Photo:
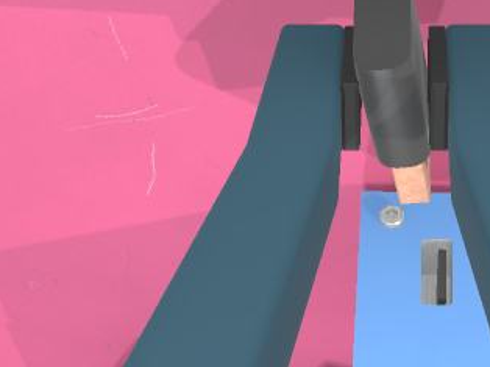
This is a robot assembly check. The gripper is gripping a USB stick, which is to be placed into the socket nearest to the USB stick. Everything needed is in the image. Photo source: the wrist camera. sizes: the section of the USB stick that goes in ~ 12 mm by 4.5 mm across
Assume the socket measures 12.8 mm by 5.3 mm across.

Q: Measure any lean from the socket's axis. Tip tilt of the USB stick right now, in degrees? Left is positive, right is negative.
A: -8°
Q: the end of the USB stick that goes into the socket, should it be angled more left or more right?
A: left
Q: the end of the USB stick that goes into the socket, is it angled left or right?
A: right
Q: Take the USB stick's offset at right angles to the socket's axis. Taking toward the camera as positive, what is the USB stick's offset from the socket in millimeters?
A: 3 mm
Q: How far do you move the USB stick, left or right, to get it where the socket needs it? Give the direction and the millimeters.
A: 4 mm right
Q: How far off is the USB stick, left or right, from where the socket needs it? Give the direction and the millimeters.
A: 4 mm left
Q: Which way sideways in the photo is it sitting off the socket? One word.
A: left
